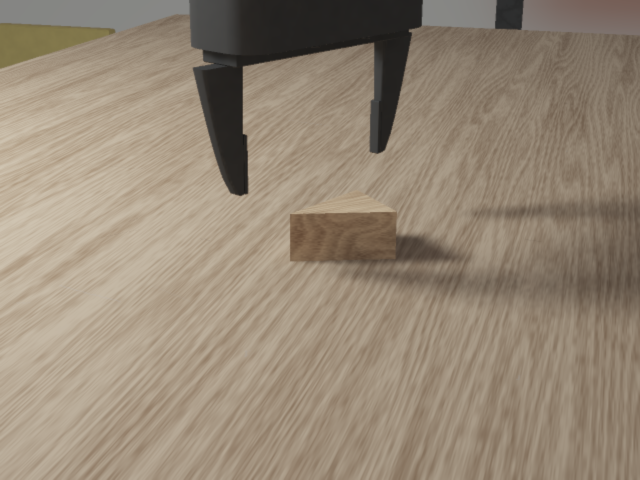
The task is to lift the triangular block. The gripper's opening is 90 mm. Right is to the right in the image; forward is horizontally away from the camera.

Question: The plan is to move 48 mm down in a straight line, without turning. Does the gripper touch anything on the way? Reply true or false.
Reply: true
